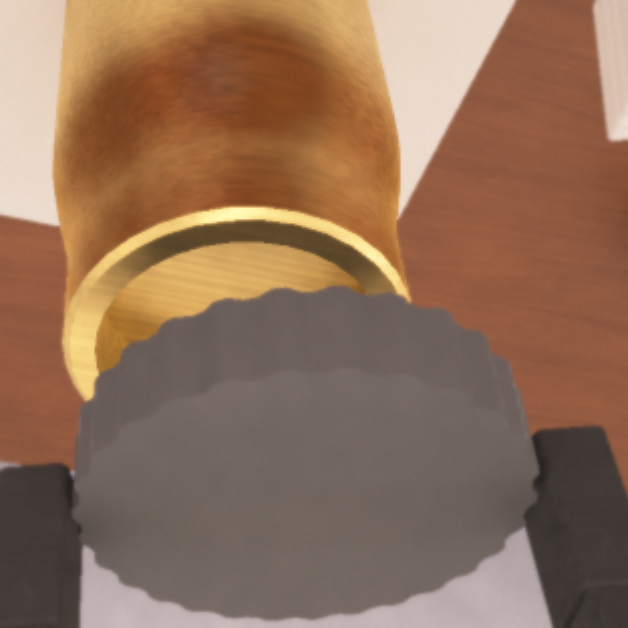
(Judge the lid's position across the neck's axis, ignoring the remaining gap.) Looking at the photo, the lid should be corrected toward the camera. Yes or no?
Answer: No
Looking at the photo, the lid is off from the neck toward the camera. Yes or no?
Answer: Yes
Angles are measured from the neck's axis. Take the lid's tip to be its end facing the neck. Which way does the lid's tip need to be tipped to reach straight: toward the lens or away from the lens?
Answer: Away from the lens, by 2°.
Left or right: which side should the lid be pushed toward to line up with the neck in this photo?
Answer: left
